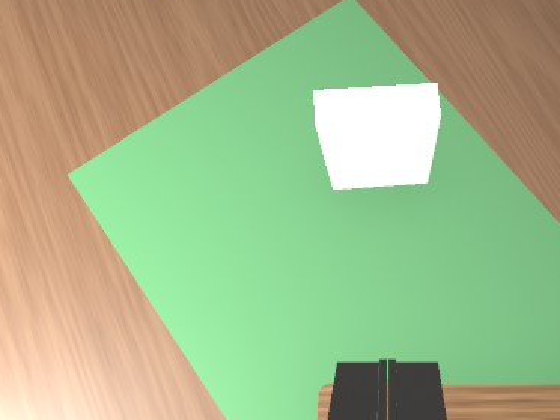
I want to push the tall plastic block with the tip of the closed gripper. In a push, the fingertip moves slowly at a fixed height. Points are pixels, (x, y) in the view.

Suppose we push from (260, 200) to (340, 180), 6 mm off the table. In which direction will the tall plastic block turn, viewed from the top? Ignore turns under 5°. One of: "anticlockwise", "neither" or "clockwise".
neither
